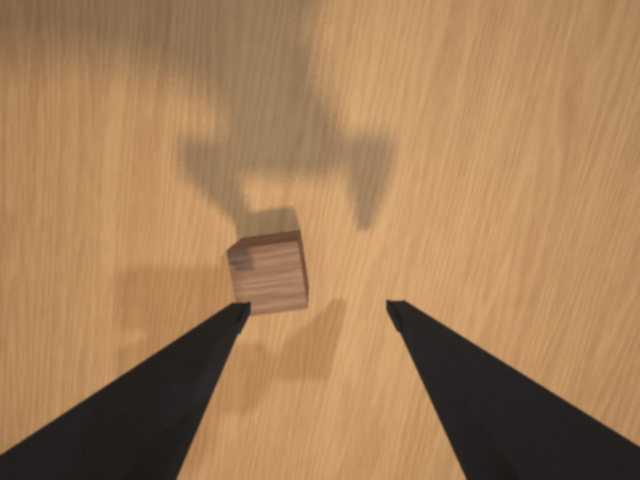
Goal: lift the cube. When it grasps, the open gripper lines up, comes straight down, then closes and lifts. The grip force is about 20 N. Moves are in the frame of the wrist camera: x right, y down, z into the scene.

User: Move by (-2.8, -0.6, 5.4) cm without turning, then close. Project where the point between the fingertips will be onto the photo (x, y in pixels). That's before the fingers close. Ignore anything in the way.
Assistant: (274, 279)

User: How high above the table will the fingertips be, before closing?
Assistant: 1.5 cm

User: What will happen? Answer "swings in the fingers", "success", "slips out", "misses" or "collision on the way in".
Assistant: success

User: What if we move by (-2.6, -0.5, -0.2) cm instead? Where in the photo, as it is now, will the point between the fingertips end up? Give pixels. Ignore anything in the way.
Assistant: (262, 296)

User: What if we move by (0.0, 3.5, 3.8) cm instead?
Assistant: (318, 353)

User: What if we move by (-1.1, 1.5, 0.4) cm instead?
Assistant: (295, 334)

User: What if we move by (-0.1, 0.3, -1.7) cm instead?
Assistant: (315, 320)

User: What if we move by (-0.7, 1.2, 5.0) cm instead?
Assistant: (307, 309)

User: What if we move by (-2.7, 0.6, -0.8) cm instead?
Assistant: (260, 321)

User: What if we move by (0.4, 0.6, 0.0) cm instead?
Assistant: (328, 319)
